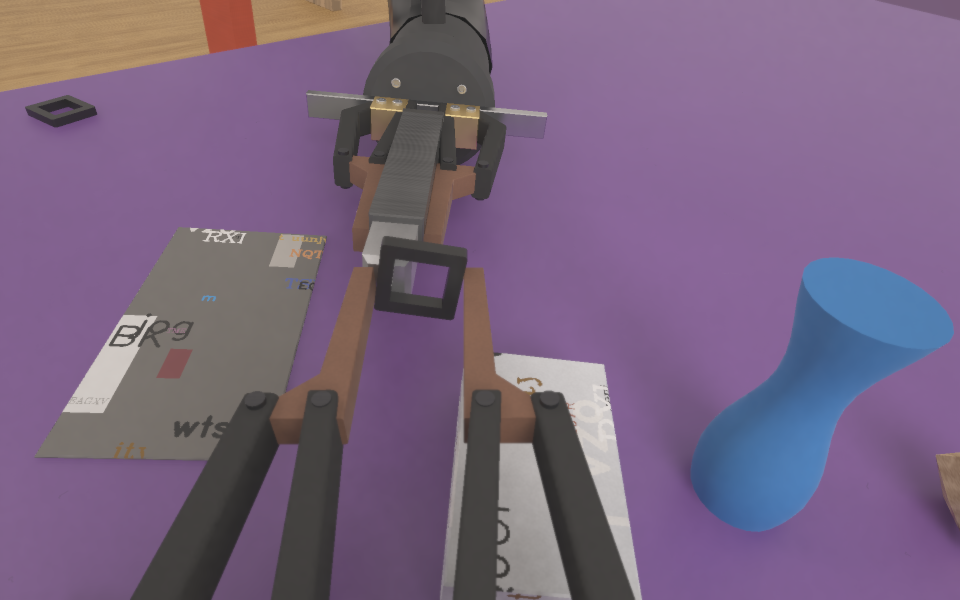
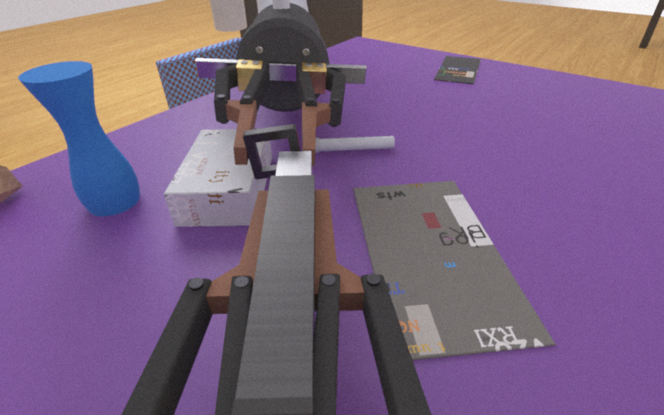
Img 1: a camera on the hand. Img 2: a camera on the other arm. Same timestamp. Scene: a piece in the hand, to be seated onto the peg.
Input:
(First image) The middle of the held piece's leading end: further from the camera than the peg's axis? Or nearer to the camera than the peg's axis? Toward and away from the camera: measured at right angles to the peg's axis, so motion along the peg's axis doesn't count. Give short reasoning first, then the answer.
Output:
The first image: leading end at [420, 274], peg at [386, 279]
The second image: leading end at [274, 155], peg at [296, 162]
Let g be the gap along the axis, d the offset away from the first image's camera, and s the offset to the right in the first image
s ≈ 10.0 mm
In the first image it looks -4.1 mm out along the axis: 0.61 g + 0.79 d - 0.04 s = -4.1
In the second image it looks 2.6 mm out along the axis: 0.55 g - 0.8 d - 0.23 s = 2.6
Solving: g = 1.0 mm, d = -5.4 mm
Answer: Nearer
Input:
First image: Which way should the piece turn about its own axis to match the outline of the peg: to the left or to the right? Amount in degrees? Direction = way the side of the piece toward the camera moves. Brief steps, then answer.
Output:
Across its leading end, its midline runs from [378, 268] to [460, 280]
Matched to the peg, that would run from [378, 272] to [461, 277]
So it's rolled about 6° to the right
Answer: Left, 6 deg
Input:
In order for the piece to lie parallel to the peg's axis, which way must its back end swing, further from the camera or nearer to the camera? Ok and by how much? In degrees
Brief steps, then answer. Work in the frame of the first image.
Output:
If it were straight, the piece would be seen about 36° from end-on
It's seen about 38° from end-on
Its back end leans 38 - 36 = 2° further from the camera, so its leading end points nearer to the camera
Answer: Nearer, 2 deg
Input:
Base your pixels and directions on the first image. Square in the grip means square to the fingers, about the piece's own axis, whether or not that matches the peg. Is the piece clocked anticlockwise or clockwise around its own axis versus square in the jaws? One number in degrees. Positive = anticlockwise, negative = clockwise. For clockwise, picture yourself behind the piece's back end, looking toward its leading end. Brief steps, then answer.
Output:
Across its leading end, its midline runs from [378, 268] to [460, 280]
Square in the fingers, that would run from [378, 274] to [461, 274]
So it's rolled about 10° clockwise
Answer: -10
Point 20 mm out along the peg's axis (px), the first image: [376, 320]
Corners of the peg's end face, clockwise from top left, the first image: [367, 263], [404, 266], [404, 295], [368, 292]
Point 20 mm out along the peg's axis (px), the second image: [298, 142]
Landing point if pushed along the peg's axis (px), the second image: [274, 156]
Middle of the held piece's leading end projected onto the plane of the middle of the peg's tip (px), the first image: [420, 272]
